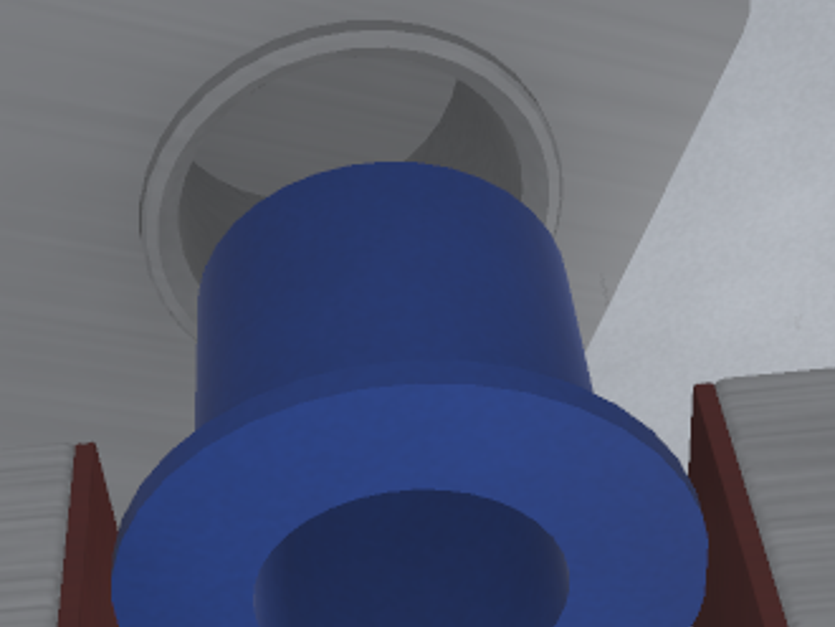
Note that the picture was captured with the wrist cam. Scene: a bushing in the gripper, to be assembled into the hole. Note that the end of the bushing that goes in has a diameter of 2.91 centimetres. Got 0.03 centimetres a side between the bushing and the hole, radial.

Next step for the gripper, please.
Tilt the bushing's back end 8° right and 3° toward the camera, pivoting on its leading end. Then guide it straight in.
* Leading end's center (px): [383, 308]
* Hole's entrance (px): [356, 222]
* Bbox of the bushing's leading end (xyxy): [198, 162, 567, 436]
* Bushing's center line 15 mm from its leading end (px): [397, 449]
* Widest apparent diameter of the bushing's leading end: 370 px
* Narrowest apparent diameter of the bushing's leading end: 273 px
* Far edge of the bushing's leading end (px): [422, 431]
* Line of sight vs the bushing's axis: 43°
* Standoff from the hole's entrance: 12.0 mm
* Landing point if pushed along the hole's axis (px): [356, 222]
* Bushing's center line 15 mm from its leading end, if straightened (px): [422, 434]
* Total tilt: 8°
